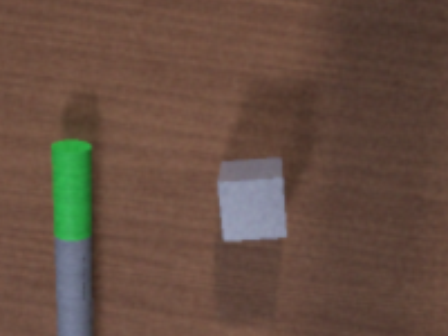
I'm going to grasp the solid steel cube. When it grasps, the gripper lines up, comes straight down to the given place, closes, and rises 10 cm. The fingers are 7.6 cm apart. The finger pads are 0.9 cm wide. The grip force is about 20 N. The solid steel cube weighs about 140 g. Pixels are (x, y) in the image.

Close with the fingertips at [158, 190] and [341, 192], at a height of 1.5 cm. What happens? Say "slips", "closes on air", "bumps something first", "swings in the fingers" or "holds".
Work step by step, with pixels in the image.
Way in: clear.
The fingers overlap it by 1.1 cm from their tips.
Width at the pads: 2.6 cm
Once gripped, the pads press on it about 5° from head-on.
Weight: about 140 g
Center of mass: [253, 198], 0.4 cm horizontally from the middle of where it's gripped
The pads can hold that.
Answer: holds
